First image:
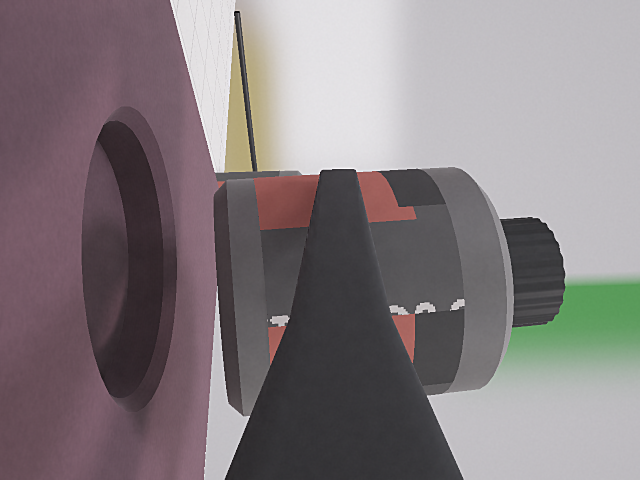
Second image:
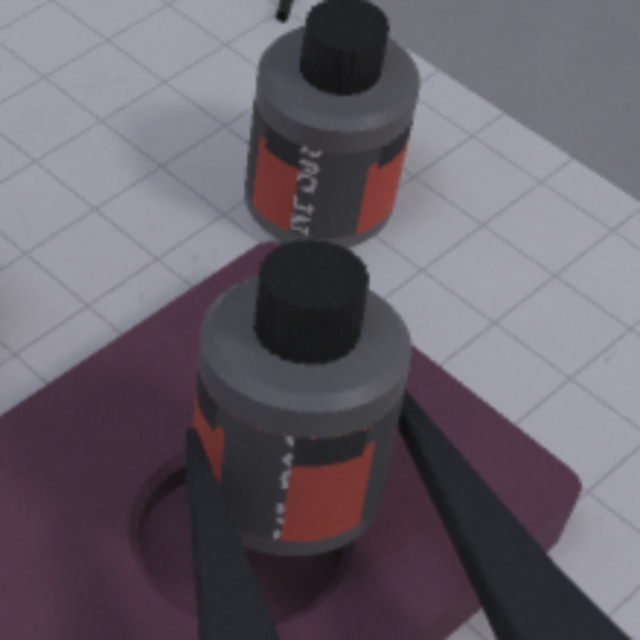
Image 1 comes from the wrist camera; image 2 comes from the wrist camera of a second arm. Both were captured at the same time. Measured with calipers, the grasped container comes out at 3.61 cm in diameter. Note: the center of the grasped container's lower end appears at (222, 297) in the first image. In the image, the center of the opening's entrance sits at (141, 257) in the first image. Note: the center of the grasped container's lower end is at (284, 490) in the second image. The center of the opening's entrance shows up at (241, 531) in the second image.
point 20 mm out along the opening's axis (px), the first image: (276, 253)
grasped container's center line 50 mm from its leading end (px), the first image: (524, 271)
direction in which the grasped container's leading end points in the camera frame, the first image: [-0.99, 0.07, -0.14]
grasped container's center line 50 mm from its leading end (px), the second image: (313, 282)
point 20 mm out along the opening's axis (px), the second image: (250, 470)
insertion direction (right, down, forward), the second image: [-0.01, 0.54, 0.84]
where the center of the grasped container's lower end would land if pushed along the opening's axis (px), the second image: (278, 523)
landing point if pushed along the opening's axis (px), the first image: (150, 299)
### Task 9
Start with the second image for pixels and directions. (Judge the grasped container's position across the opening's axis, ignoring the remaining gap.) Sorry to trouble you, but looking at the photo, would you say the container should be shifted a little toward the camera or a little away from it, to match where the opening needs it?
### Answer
toward
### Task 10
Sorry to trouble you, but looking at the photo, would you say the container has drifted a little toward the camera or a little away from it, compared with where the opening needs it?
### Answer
away
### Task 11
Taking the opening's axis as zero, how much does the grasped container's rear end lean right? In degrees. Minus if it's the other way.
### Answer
-2
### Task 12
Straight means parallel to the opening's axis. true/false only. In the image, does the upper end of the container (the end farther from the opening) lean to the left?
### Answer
true
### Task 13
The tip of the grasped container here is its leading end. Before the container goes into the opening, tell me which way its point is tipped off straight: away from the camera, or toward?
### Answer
Toward
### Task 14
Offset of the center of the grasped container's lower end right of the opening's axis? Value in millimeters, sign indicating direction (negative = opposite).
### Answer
+7.0
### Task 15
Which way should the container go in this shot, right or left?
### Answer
It should go left.
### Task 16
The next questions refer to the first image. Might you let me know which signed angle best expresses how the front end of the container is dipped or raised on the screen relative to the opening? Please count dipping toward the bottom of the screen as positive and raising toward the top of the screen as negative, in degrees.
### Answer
+3°
